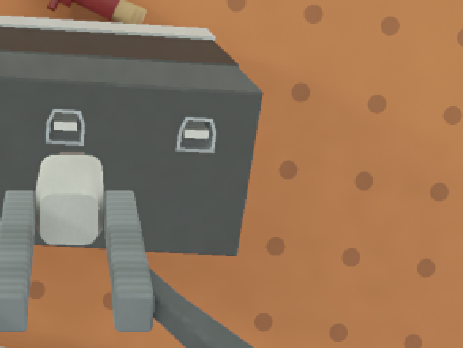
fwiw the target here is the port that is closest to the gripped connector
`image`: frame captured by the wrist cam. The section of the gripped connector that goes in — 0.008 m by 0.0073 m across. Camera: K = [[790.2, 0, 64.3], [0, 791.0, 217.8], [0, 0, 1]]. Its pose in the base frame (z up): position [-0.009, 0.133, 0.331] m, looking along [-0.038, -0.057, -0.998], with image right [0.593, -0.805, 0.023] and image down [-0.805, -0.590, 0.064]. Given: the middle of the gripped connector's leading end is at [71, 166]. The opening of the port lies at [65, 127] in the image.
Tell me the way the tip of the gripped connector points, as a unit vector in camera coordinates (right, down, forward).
[0.03, -0.35, 0.94]
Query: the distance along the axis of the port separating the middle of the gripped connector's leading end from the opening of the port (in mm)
27 mm
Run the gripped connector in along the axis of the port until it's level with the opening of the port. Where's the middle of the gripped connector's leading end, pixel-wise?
[70, 133]
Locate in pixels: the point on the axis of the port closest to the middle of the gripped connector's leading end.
[66, 158]
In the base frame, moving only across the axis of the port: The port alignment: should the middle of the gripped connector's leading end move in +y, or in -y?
+y
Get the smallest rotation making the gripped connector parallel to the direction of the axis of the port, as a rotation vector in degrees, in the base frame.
[2, -1, 1]
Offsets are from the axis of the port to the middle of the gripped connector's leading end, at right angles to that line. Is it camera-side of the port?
No.
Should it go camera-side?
Yes.
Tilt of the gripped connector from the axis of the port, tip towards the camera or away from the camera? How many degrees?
away, 2 degrees
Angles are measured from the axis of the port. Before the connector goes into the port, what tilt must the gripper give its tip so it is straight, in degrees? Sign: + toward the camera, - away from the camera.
+2°
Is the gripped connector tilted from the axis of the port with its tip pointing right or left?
right
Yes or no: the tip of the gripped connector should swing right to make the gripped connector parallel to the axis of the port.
no
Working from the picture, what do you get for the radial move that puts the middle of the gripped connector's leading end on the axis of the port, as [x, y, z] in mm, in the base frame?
[0.6, 2.2, 0.6]
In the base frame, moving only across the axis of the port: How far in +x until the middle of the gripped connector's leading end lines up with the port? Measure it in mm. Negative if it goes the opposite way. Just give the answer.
+1
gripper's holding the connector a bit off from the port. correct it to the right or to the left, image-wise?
to the left
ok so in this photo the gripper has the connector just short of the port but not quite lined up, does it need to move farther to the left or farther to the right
farther to the left
